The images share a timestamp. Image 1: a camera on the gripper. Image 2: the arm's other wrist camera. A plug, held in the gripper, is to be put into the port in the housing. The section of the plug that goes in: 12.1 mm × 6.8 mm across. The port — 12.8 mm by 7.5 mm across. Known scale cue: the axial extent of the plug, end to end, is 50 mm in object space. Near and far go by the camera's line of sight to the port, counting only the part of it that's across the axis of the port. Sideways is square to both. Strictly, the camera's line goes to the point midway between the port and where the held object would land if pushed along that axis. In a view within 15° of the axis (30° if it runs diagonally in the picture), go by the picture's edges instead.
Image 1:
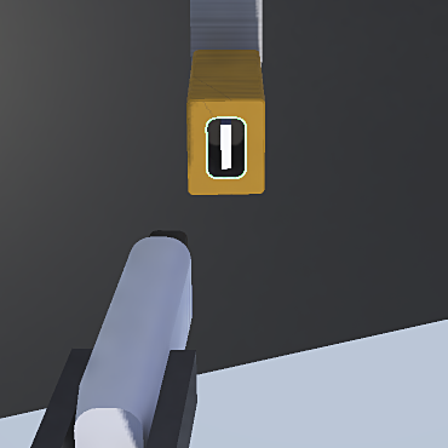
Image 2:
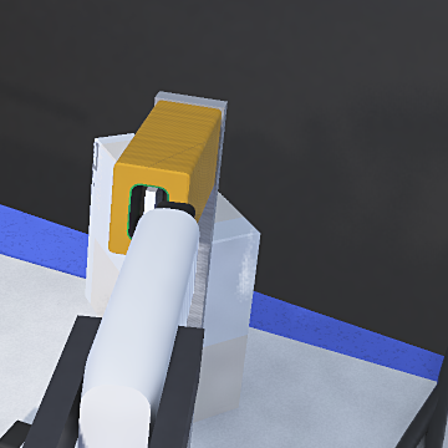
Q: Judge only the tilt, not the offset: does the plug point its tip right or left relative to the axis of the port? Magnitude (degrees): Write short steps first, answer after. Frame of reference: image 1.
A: Tip at (169, 259)
30 mm back along its center line: (138, 363)
If it were straight, that would be at (156, 362)
The difference has a component of 17.6 px left
At about 6.89 px/mm, that's 17.6 / 6.89 = 2.6 mm
Its rear end leans asin(2.6 / 30) = 5° that way, so its tip points right
So: 5° right
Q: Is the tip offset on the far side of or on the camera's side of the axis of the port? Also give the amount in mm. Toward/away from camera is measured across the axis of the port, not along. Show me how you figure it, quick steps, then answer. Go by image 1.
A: Image 1: tip at (169, 259), port at (226, 148)
Image 2: tip at (173, 232), port at (147, 214)
Let g be the gap along the axis, d the offset away from image 1's camera, and s the offset to the right in image 1
s ≈ -9.2 mm
In image 1 it looks 19.9 mm out along the axis: 0.39 g + 0.92 d + 0.06 s = 19.9
In image 2 it looks 0.6 mm out along the axis: 0.53 g - 0.81 d + 0.24 s = 0.6
Solving: g = 23.8 mm, d = 12.1 mm
So: 12.1 mm to the far side
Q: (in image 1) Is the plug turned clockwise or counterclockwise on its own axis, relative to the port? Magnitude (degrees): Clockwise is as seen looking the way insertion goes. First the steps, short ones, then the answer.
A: Across its tip, its midline runs from (150, 259) to (188, 260)
Matched to the port, that would run from (150, 259) to (188, 260)
So it's rolled about 0°
So: 0°
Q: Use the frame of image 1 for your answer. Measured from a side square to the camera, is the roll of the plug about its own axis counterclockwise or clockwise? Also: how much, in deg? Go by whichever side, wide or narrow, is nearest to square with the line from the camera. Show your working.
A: Across its tip, its midline runs from (150, 259) to (188, 260)
Square to the camera, that would run from (150, 255) to (187, 264)
So it's rolled about 16° counterclockwise
So: 16° counterclockwise
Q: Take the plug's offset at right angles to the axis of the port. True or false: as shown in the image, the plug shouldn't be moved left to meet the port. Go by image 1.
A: True
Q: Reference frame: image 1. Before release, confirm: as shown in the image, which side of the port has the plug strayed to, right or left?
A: Left
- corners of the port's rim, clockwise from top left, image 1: (207, 118), (244, 118), (244, 176), (208, 177)
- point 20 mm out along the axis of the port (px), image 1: (225, 191)
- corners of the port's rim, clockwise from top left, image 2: (131, 183), (168, 189), (163, 244), (127, 239)
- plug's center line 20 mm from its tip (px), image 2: (154, 298)
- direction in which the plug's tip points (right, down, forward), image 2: [-0.02, -0.32, 0.95]
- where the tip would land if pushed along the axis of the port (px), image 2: (202, 171)
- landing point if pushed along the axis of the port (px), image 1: (176, 200)
